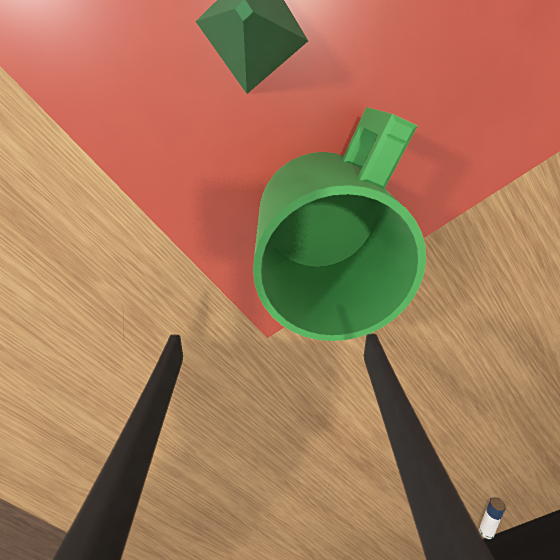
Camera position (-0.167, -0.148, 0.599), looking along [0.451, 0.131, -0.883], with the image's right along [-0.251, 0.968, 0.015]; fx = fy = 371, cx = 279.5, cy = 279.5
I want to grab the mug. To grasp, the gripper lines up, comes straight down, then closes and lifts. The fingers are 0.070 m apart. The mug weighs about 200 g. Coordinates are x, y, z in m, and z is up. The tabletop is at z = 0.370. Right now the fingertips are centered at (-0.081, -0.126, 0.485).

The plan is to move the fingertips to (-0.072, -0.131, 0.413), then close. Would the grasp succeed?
Yes

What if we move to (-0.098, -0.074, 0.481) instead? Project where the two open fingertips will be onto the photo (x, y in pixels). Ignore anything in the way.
(324, 330) and (502, 329)

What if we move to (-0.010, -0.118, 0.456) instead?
(191, 418) and (321, 417)

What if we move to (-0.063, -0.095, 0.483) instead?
(252, 390) and (418, 389)

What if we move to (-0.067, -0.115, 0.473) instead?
(209, 359) and (370, 358)

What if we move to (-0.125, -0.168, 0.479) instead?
(74, 206) and (289, 207)

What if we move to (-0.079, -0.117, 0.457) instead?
(214, 314) and (368, 314)

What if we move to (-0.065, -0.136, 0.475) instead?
(158, 355) and (324, 354)

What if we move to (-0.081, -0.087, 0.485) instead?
(281, 365) and (457, 364)
